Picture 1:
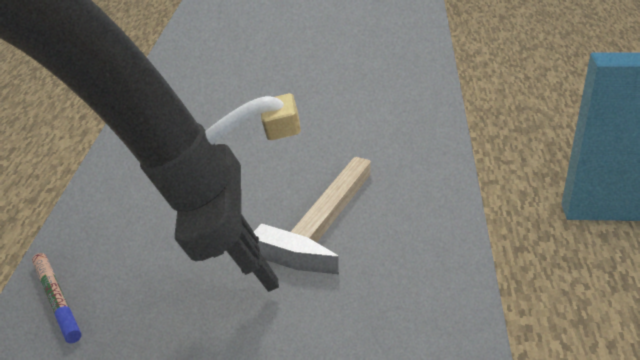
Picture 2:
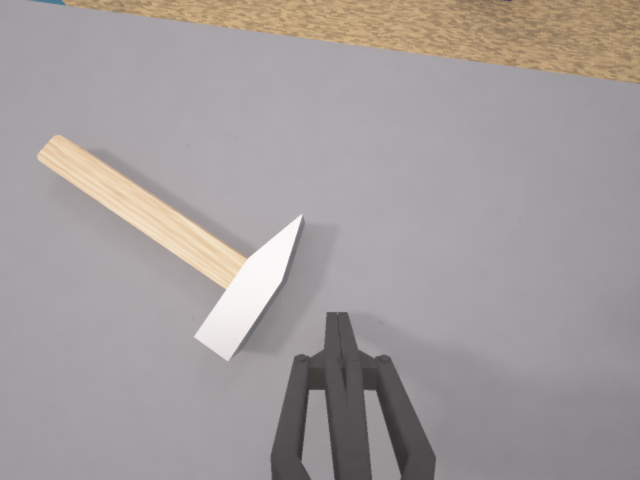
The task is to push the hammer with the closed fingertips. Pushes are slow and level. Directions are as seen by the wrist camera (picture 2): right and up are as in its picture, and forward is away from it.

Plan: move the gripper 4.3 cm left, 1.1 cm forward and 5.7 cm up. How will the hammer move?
It slides, and turns counterclockwise by about 25° (seen from above).

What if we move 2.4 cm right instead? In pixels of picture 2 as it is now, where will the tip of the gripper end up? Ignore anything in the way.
(372, 320)

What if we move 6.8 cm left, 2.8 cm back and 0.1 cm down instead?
(221, 337)

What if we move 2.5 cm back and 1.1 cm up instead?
(339, 315)

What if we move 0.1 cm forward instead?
(336, 319)

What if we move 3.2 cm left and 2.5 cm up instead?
(289, 283)
